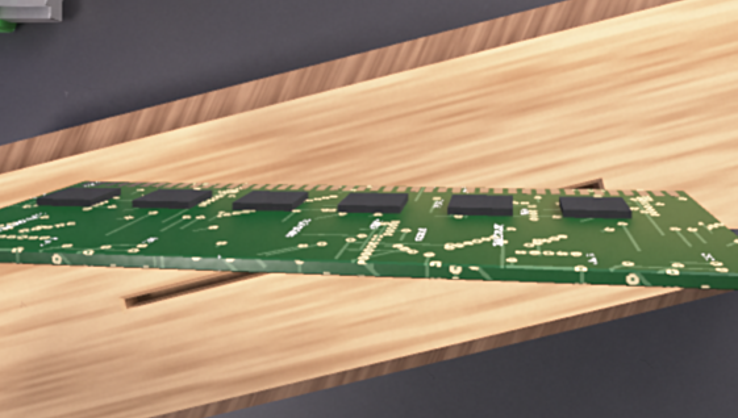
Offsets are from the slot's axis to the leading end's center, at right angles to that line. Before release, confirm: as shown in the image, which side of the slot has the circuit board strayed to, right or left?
Right
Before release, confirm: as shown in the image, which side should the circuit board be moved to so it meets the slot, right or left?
Left
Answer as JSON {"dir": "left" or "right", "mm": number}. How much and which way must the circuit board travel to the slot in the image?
{"dir": "left", "mm": 3.3}
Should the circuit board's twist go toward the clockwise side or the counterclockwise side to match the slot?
counterclockwise
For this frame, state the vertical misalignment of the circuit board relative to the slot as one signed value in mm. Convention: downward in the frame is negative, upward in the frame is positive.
+12.5 mm
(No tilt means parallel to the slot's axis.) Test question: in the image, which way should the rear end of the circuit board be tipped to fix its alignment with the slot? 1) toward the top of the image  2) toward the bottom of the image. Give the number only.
1
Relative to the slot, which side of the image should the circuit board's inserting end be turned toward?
Left
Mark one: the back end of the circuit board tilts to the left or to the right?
left
